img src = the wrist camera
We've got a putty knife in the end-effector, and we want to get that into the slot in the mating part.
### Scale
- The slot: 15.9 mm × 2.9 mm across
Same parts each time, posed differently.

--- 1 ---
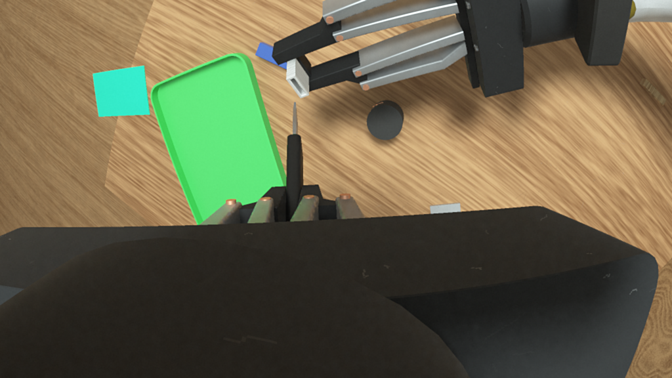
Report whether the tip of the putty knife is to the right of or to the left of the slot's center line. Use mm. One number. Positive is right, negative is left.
-1.3
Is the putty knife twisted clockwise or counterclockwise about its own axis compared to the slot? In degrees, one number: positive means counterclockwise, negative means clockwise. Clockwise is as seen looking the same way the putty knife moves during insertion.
-25
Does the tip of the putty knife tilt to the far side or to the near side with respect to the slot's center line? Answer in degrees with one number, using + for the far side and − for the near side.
0
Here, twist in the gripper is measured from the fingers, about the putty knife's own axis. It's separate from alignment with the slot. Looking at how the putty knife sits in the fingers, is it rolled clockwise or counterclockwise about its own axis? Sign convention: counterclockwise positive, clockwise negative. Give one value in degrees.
0
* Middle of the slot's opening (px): [297, 87]
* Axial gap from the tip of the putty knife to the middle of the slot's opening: 11.2 mm

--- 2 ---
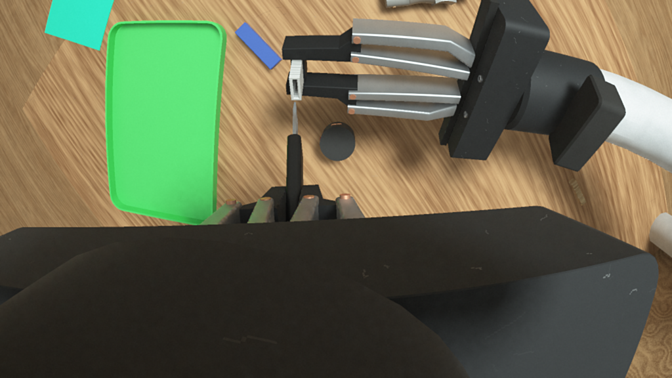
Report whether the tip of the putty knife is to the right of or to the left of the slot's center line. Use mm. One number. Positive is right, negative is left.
+1.9
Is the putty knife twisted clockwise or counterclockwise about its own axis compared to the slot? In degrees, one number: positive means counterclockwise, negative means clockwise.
0
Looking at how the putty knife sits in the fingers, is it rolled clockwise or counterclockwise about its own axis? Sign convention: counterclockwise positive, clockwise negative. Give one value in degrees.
0
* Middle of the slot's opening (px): [295, 89]
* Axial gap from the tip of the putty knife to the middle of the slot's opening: 5.7 mm

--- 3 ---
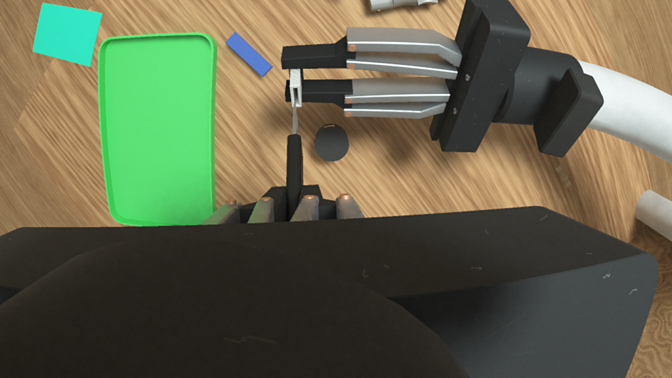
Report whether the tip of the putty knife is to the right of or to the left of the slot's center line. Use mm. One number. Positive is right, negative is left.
0.0
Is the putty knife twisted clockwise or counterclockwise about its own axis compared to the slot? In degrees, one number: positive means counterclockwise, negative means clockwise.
0
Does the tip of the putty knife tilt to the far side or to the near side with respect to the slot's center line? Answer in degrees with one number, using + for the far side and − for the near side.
0
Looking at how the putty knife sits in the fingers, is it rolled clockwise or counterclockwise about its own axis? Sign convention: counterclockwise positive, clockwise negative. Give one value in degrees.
0
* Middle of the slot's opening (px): [295, 97]
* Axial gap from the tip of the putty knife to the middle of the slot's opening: 11.6 mm

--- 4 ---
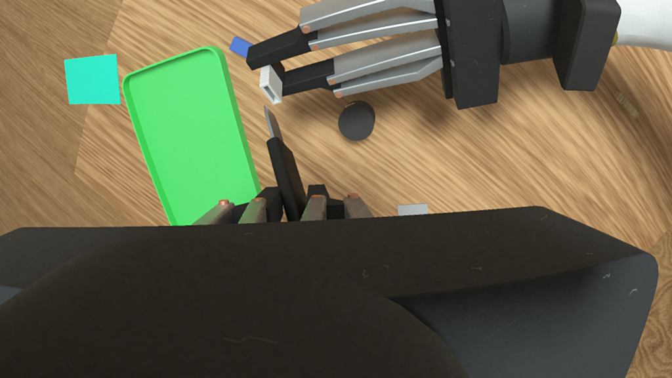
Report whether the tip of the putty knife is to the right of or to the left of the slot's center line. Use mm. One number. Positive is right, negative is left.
-0.7
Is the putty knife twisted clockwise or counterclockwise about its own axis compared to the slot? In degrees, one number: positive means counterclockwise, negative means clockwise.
+2
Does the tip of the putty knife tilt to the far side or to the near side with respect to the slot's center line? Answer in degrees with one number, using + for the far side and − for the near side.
+3
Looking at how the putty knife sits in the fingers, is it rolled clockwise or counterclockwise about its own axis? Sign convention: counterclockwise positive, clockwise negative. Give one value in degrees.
+22
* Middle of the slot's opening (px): [270, 94]
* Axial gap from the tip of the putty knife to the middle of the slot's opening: 8.8 mm
